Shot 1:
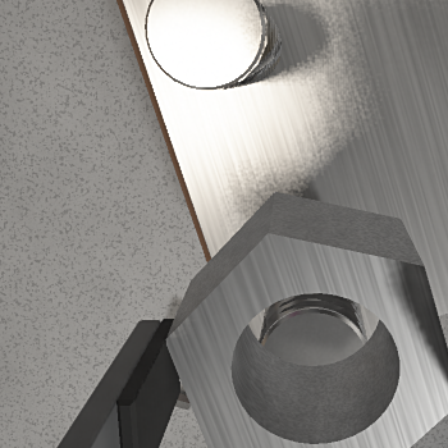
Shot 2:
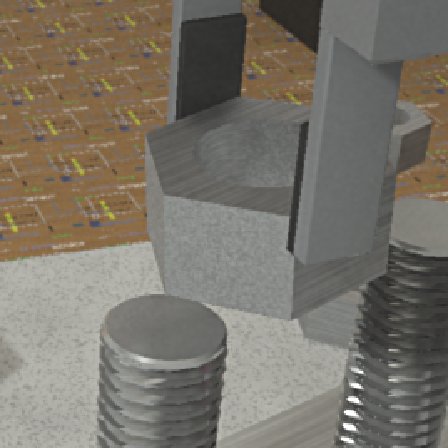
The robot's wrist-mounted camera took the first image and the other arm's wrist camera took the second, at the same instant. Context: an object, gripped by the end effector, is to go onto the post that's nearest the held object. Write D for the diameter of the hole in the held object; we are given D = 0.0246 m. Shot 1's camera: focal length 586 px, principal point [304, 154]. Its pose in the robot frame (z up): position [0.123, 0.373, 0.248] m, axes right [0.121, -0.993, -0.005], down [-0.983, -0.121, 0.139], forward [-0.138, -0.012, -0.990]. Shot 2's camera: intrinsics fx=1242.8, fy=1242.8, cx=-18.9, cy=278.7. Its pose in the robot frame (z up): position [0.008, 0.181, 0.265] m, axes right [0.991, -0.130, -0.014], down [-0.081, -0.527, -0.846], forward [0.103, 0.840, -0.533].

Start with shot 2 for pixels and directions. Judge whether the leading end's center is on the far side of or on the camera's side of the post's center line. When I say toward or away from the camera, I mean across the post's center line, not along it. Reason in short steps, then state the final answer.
Shot 2: leading end at [261, 251], post at [164, 326]
Shot 1: leading end at [313, 304], post at [313, 363]
Let g be the gap along the axis, d the offset away from shot 2's camera, and s the offset to the right in shot 2
s ≈ 15.9 mm
In shot 2 it looks 15.0 mm out along the axis: 0.83 g + 0.56 d - 0.02 s = 15.0
In shot 1 it looks 0.1 mm across the axis (right is positive): -0.89 d + 0.47 s = 0.1
Solving: g = 12.9 mm, d = 8.3 mm
Answer: Far side

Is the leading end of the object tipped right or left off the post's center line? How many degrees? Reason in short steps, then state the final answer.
Leading end at [261, 251]
20 mm back along its center line: [265, 153]
If it were straight, that would be at [273, 151]
The difference has a component of 8.6 px left
At about 5.92 px/mm, that's 8.6 / 5.92 = 1.5 mm
Its tail end leans asin(1.5 / 20) = 4° that way, so its leading end points right
Answer: Right, 4 degrees

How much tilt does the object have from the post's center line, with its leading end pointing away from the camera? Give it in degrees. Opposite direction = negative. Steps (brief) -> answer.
Leading end at [261, 251]
20 mm back along its center line: [265, 153]
If it were straight, that would be at [273, 151]
The difference has a component of 2.3 px towards the camera
At about 2.55 px/mm, that's 2.3 / 2.55 = 0.9 mm
Its tail end leans asin(0.9 / 20) = 3° that way, so its leading end points away from the camera
Answer: 3
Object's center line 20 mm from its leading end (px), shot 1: [315, 369]
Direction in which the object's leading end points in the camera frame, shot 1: [0.00, -0.22, 0.97]
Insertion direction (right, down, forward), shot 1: [0.01, -0.14, 0.99]
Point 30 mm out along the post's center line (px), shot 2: [176, 181]
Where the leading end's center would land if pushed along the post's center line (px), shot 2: [254, 310]
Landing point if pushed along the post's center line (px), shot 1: [312, 279]

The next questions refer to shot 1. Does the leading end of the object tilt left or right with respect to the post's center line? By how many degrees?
0 degrees
